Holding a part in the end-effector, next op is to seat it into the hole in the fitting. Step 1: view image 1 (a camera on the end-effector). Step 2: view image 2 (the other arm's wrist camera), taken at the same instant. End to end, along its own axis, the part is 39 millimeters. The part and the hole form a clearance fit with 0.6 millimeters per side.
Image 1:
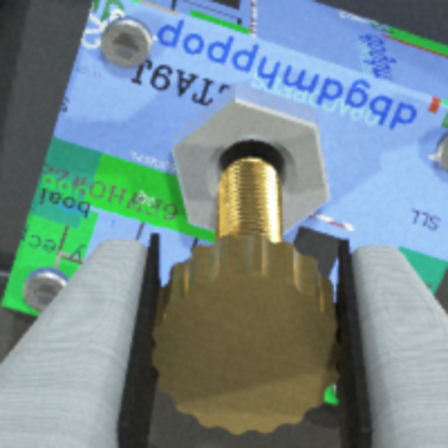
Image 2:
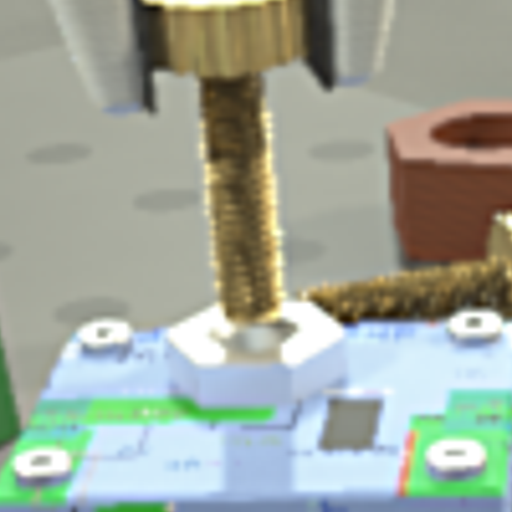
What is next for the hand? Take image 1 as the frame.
It's lined up and straight, so push it straight in.
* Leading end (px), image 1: (250,185)
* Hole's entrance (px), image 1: (251,176)
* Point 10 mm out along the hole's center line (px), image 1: (250,211)
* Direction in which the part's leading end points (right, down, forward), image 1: [0.02, -0.43, 0.90]
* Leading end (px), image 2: (251,313)
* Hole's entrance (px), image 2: (254,331)
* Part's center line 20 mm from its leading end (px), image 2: (236,148)
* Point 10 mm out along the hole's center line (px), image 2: (246,251)
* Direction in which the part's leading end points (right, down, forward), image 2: [0.06, 0.87, 0.48]
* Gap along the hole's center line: 2.4 mm
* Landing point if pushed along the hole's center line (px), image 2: (253,332)
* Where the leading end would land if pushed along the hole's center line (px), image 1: (250,177)
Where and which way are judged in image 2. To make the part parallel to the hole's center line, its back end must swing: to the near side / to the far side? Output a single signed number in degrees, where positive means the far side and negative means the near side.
0.0
